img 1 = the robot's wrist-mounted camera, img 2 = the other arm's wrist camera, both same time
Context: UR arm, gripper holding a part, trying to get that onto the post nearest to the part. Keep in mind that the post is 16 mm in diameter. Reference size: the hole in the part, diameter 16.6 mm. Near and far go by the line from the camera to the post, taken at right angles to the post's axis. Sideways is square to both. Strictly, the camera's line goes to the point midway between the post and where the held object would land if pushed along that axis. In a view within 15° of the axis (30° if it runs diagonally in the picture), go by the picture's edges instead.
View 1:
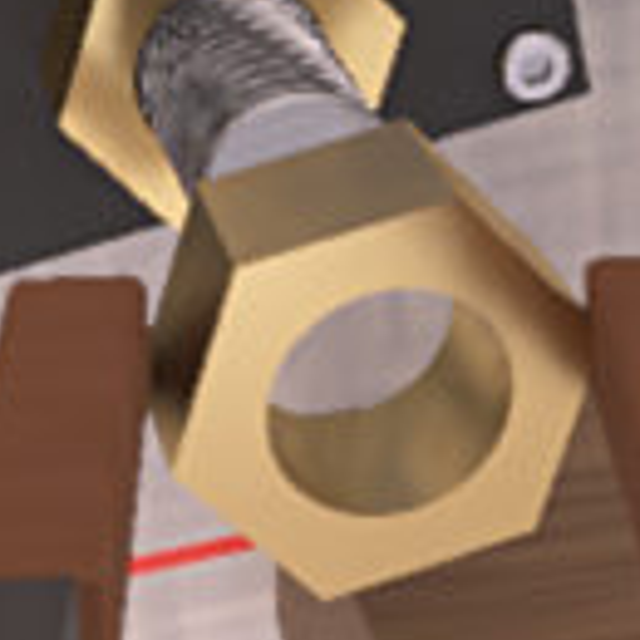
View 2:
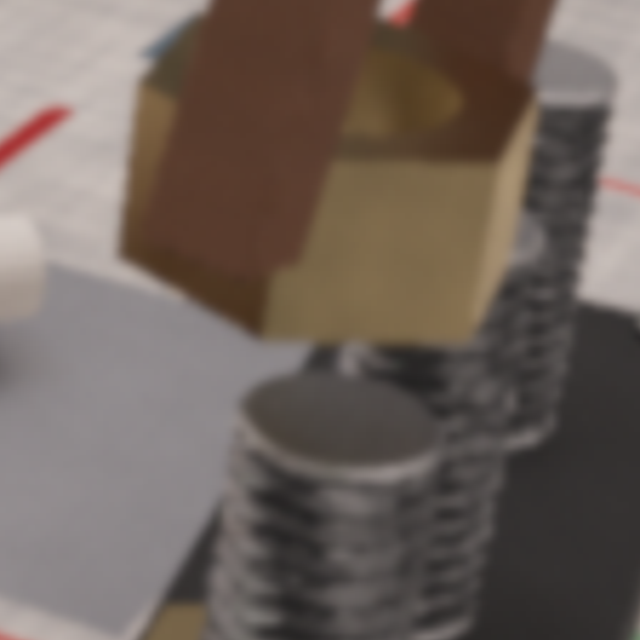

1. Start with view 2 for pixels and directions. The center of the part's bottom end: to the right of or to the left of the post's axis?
Left

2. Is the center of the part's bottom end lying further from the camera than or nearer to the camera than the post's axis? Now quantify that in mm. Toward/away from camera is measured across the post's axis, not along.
Further, 2 mm
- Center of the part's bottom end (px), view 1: (338, 309)
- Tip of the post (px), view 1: (301, 191)
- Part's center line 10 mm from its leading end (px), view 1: (376, 378)
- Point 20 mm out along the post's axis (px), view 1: (373, 315)
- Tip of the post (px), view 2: (341, 418)
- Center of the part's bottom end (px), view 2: (315, 261)
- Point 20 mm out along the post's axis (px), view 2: (381, 166)
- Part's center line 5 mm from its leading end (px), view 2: (324, 197)
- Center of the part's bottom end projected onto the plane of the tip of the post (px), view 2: (293, 400)
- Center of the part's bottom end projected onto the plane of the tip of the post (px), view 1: (300, 241)
